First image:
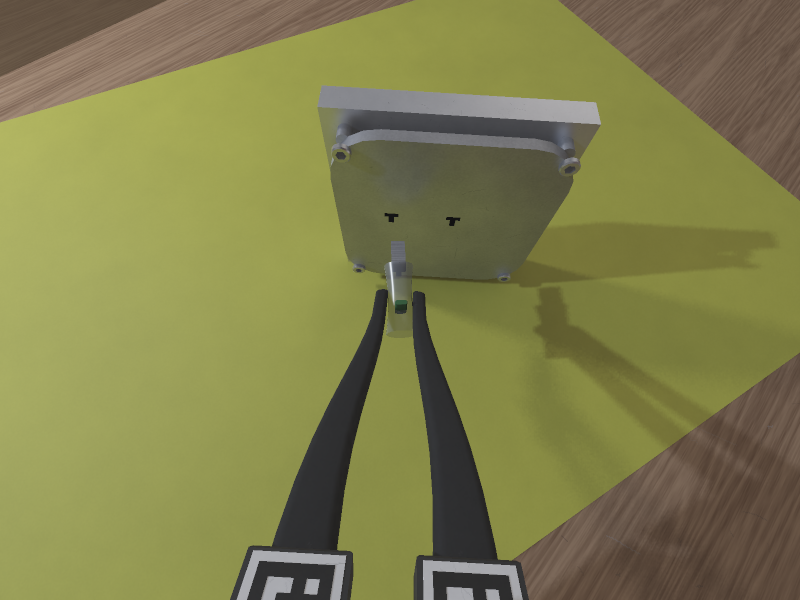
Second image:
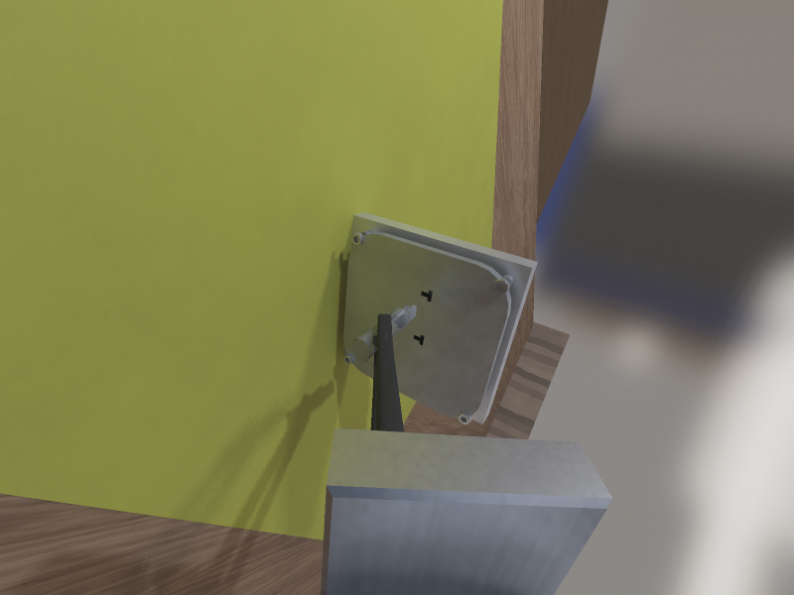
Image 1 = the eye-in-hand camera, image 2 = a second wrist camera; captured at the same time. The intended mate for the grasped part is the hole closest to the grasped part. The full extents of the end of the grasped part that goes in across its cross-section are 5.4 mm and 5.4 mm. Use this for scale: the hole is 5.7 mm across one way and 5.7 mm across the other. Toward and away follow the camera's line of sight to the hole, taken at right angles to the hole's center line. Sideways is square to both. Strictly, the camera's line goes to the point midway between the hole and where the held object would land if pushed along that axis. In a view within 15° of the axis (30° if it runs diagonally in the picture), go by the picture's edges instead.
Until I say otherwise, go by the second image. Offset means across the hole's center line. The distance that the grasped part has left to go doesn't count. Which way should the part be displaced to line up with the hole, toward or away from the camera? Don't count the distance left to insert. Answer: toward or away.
toward

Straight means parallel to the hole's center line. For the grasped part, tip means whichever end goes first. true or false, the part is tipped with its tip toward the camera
true

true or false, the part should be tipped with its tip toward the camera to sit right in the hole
false

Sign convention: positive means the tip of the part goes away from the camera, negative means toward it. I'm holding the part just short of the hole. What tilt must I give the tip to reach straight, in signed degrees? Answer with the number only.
4.6

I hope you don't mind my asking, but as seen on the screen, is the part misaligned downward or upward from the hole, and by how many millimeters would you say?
Downward, 1.4 mm

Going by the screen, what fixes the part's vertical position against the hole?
Bring it higher

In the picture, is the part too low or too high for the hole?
It's too low in the picture.

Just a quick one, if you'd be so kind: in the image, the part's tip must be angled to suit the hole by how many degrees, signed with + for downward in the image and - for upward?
+3.2°
